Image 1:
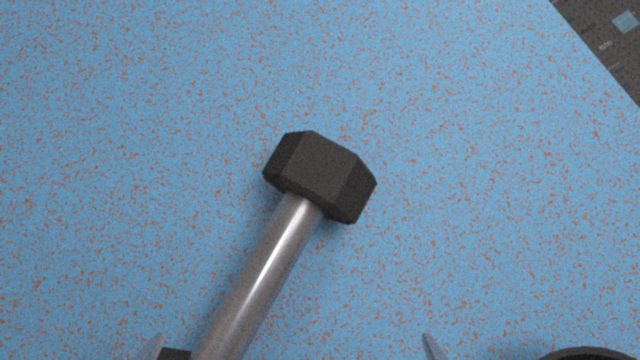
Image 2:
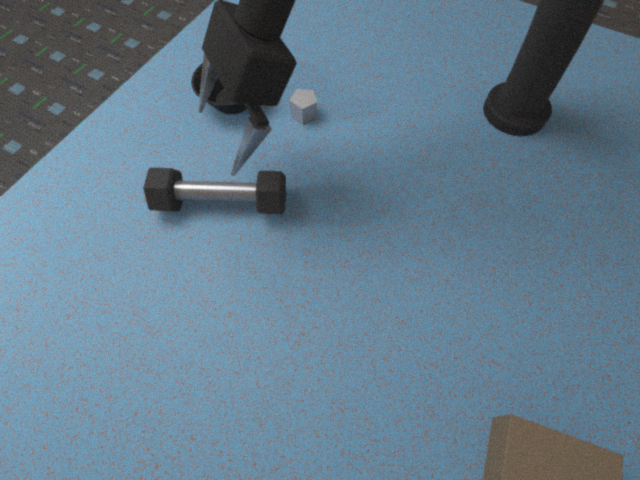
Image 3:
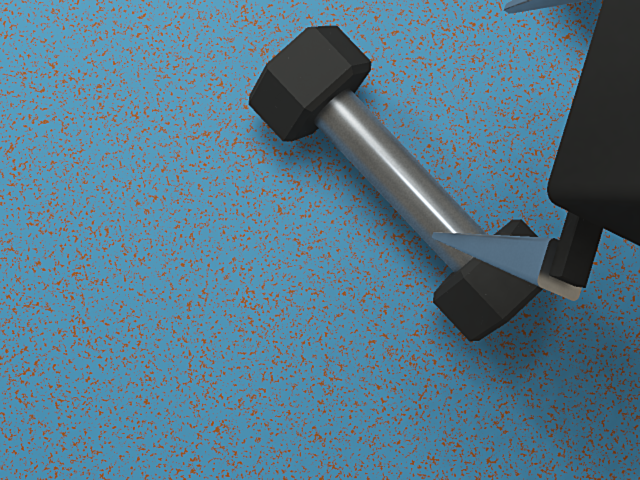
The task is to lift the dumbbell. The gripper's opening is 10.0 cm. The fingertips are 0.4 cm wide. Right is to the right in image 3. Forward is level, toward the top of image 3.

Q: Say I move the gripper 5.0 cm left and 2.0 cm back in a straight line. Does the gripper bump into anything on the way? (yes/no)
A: no
